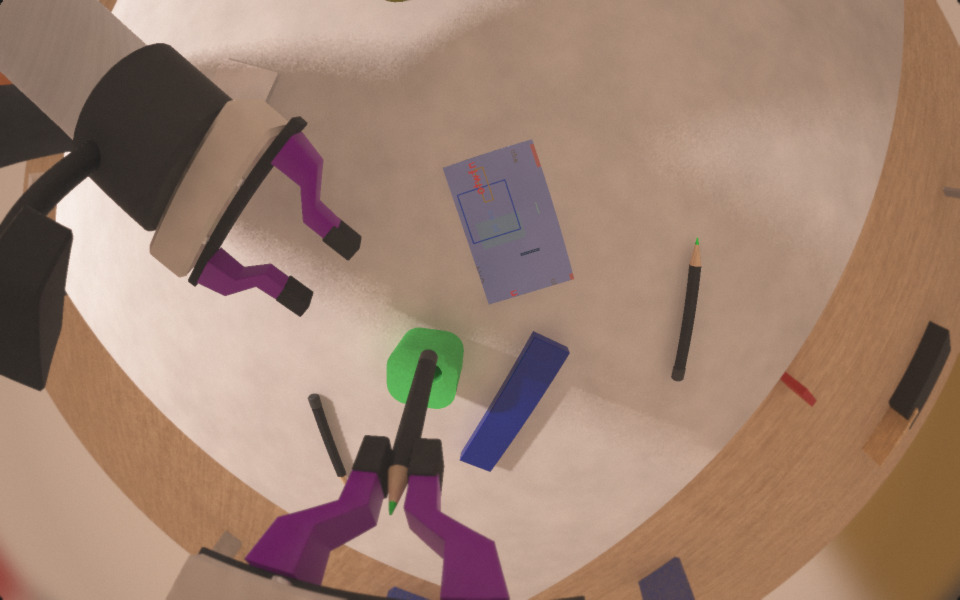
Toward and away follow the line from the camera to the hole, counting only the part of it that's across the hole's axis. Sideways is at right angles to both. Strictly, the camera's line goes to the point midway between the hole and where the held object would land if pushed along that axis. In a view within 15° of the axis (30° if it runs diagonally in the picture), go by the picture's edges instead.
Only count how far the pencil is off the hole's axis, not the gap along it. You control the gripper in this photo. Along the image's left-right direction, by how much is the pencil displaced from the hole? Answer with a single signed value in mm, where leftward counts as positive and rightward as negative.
+4.9 mm
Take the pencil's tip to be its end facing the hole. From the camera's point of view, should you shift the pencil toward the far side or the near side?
The far side
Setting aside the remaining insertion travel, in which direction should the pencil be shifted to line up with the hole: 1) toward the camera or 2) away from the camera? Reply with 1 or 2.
2
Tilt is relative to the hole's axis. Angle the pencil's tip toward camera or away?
away
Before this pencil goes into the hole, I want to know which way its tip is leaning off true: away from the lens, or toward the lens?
Toward the lens
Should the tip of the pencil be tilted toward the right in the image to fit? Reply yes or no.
yes
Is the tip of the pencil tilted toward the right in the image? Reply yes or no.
no
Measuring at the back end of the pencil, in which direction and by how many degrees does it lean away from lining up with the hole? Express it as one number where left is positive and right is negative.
-5°
